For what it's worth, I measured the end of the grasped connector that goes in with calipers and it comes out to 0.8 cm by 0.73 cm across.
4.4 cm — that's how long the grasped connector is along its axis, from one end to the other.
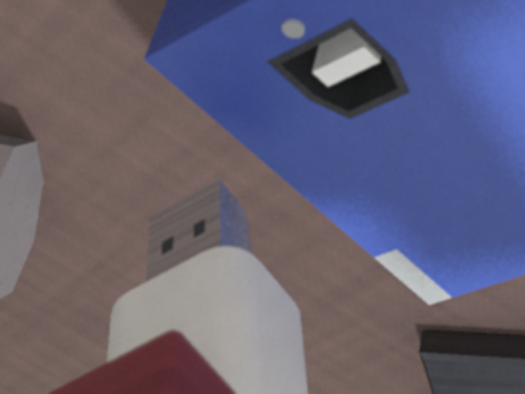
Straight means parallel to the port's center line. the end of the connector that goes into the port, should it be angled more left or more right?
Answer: right
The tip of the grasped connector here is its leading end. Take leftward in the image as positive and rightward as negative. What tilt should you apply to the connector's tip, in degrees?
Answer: -11.7°
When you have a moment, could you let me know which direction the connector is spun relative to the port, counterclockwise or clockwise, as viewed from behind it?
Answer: Clockwise
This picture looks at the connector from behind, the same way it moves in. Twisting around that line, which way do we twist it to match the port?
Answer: Counterclockwise.
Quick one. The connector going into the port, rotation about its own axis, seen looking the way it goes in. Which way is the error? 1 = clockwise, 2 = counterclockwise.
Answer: 1
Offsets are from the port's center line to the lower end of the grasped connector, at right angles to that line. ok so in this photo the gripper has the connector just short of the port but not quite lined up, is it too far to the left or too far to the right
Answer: too far to the left
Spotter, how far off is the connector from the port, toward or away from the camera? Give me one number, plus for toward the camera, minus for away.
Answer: -17 mm
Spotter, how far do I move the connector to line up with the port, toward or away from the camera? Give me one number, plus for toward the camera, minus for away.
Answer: +17 mm
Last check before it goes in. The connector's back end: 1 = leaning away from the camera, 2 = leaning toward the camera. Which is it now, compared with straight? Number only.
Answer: 2
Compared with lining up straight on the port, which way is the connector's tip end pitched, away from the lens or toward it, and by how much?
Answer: Away from the lens, 16.6°
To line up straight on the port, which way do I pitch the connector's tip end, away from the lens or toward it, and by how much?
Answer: Toward the lens, 16.6°
